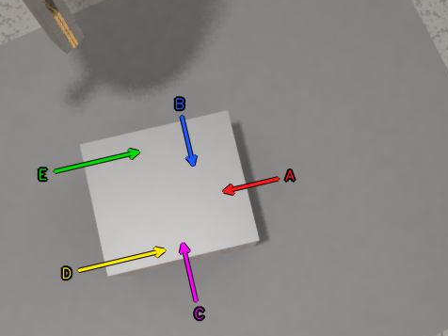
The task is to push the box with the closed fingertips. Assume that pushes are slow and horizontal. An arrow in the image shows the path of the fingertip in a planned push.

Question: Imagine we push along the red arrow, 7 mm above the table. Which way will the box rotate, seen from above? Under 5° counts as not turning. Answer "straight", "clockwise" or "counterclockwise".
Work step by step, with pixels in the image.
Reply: The push goes from (277, 178) to (224, 191).
In the image, it goes mostly left.
The center of mass is at (173, 199). Projected to the push's height, it's at (176, 204).
The push's line passes through the center of mass.
Pushing left, through the center of mass, slides it with almost no turn.
Answer: straight
